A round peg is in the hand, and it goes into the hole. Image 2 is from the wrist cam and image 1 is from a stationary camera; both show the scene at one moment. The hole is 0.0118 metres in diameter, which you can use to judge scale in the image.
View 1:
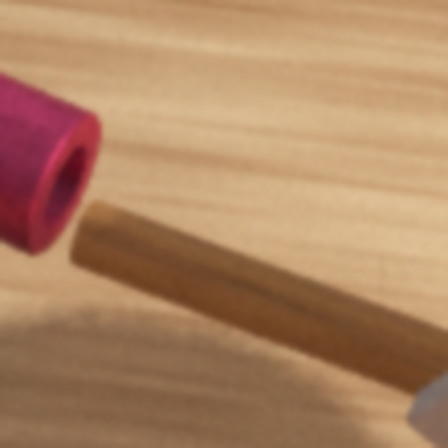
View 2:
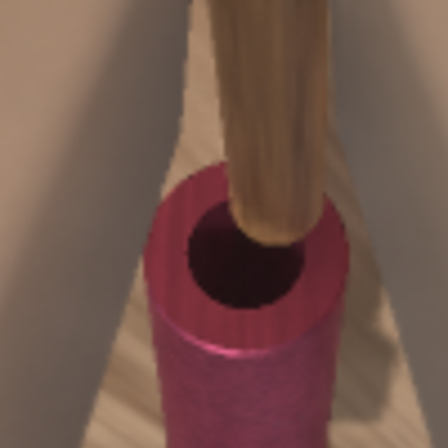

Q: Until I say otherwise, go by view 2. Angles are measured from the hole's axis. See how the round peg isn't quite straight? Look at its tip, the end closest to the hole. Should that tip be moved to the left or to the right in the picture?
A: Left

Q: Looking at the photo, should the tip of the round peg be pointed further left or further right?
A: It should be pointed further left.

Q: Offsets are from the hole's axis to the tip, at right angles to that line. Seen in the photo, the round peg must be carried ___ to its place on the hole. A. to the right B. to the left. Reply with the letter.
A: B

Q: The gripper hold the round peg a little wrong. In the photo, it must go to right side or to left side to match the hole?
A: Left side

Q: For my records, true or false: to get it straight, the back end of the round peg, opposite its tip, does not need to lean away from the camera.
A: False

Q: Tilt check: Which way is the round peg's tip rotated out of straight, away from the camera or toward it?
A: The tip is rotated 3° away from the camera.

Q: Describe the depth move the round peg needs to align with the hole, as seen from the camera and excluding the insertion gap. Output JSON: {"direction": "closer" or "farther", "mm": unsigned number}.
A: {"direction": "closer", "mm": 3.4}
